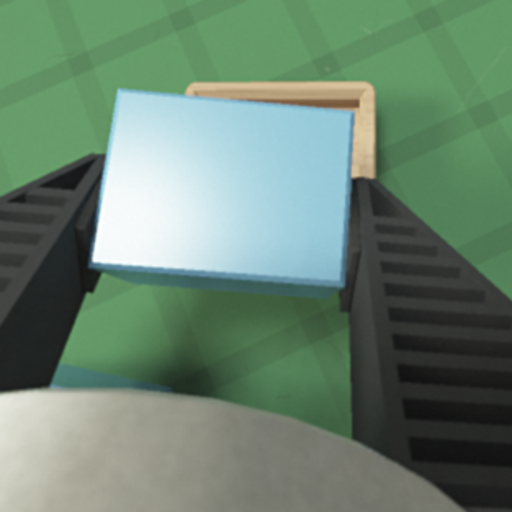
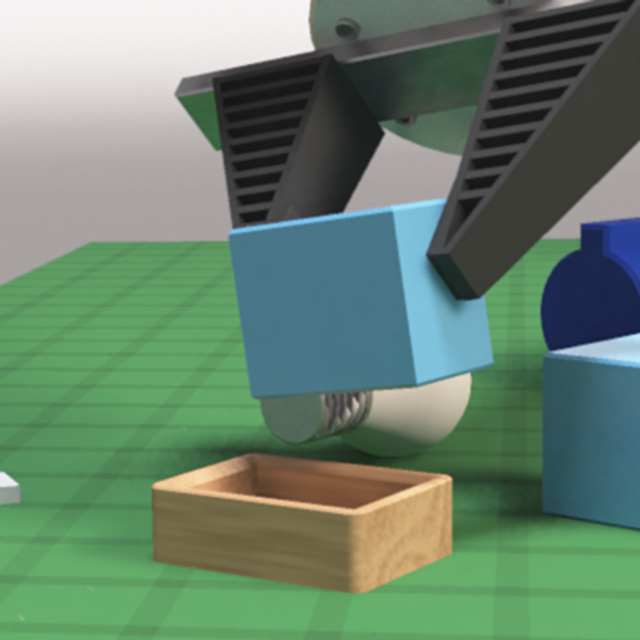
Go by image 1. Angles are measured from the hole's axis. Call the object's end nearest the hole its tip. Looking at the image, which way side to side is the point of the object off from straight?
Left

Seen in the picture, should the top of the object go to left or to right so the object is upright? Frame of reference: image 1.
left

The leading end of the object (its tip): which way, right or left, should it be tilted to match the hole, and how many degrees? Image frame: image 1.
Right, 8.7°

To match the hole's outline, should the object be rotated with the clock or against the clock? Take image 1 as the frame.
against

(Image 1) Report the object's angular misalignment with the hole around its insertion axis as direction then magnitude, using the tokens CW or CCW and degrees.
CW 2.6

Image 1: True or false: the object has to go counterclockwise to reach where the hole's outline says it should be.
True.

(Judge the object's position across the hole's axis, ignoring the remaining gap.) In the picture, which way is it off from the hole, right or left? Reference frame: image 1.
left

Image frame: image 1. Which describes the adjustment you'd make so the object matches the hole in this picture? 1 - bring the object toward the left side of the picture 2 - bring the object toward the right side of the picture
2

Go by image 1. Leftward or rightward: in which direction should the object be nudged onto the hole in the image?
Rightward

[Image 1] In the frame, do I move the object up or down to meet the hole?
up
